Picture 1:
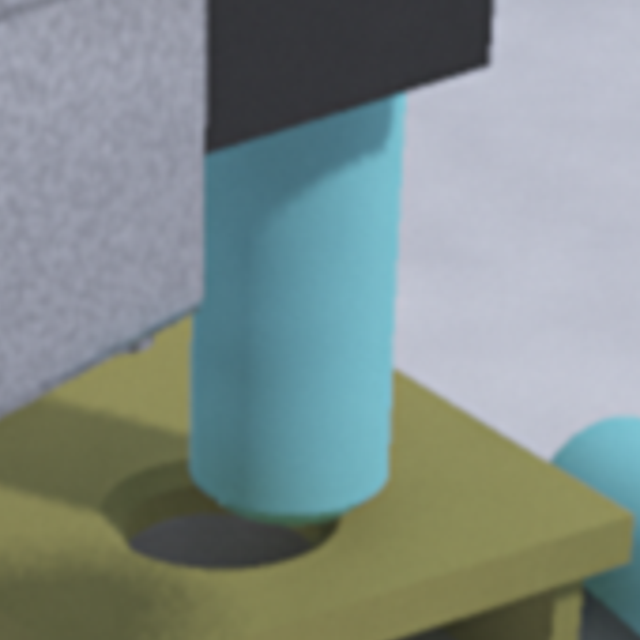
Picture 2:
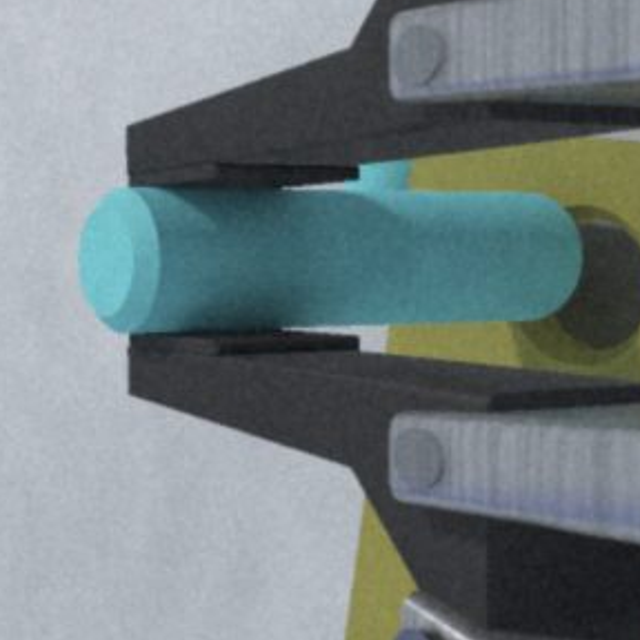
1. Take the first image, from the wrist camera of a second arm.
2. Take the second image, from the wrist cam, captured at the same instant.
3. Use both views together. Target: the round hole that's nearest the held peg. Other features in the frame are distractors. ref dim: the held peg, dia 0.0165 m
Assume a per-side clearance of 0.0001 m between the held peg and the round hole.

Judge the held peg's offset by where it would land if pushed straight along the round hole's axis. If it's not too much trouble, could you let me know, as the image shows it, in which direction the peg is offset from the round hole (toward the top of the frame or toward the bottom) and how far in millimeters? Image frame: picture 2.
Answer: Toward the top of the frame, 3.8 mm

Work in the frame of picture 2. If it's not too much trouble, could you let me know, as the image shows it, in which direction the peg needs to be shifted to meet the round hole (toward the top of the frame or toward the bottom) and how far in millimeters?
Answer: Toward the bottom of the frame, 3.8 mm

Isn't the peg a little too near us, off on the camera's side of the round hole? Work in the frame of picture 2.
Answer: No

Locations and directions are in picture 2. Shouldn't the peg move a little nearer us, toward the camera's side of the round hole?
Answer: Yes
